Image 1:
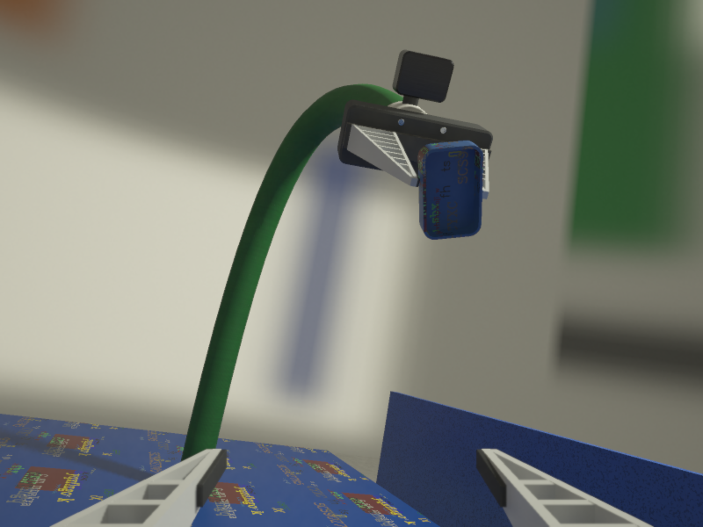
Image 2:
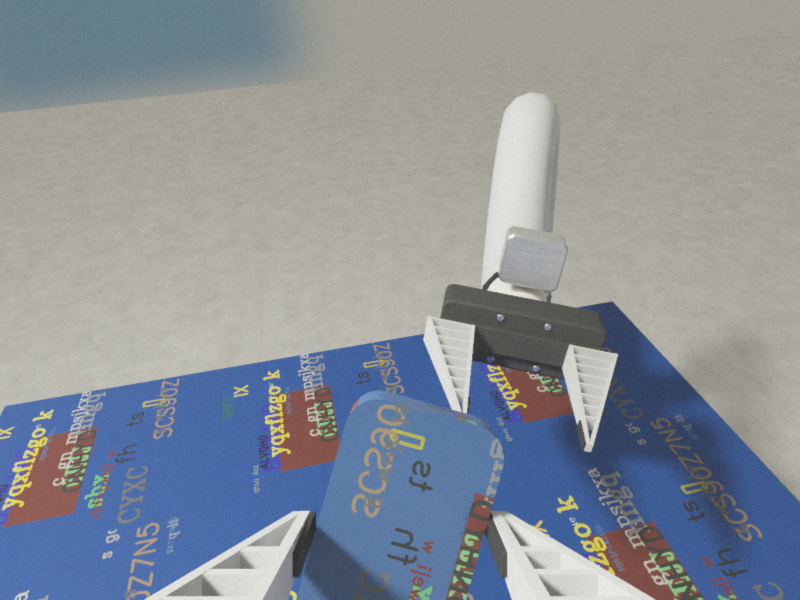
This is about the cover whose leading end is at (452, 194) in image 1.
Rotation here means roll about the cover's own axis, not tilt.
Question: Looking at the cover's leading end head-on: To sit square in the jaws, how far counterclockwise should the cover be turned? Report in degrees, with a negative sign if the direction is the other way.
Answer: -16
